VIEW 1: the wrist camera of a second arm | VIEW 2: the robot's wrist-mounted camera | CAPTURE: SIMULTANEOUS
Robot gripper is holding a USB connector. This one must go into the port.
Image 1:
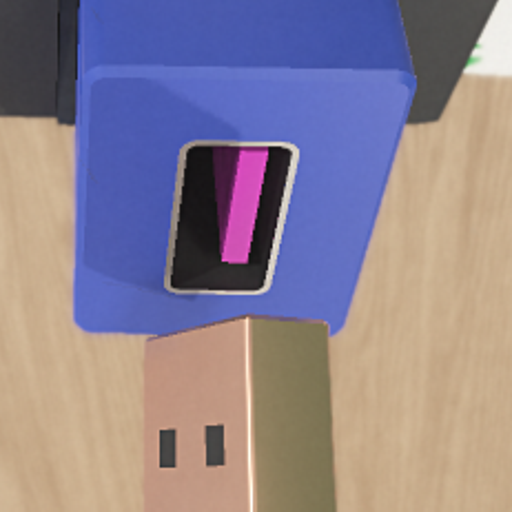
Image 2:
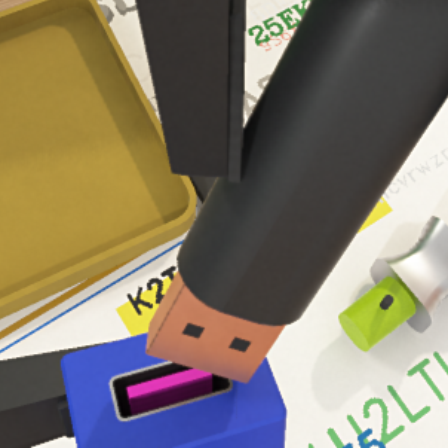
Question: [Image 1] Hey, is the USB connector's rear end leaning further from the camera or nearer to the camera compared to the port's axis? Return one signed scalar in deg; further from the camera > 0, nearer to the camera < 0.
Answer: 24
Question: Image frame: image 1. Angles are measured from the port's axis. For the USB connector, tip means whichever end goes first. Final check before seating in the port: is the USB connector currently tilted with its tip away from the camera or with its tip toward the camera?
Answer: It is tilted with its tip 24° toward the camera.
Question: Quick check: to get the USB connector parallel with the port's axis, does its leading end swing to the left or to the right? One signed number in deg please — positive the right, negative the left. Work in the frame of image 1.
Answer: -4
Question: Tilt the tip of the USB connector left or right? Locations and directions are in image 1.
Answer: Left
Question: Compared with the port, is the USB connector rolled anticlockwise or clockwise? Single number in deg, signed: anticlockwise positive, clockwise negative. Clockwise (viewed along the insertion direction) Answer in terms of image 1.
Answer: -20
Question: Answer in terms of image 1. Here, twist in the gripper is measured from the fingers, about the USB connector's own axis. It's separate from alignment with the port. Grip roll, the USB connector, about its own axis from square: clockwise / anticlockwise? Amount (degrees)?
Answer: 2° anticlockwise
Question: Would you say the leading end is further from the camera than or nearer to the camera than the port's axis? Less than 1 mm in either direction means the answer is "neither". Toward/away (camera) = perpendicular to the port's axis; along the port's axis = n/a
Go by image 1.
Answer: Further
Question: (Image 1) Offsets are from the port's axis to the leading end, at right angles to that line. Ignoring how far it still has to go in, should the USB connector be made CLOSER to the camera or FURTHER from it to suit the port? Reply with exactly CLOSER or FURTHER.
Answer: CLOSER
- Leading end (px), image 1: [230, 329]
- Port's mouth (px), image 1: [227, 222]
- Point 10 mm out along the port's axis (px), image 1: [244, 404]
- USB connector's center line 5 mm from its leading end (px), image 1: [232, 433]
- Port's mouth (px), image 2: [171, 384]
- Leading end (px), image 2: [197, 354]
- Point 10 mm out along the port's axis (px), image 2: [166, 332]
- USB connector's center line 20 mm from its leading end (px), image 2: [272, 229]
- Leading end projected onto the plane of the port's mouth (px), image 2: [198, 375]
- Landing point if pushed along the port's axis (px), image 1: [223, 258]
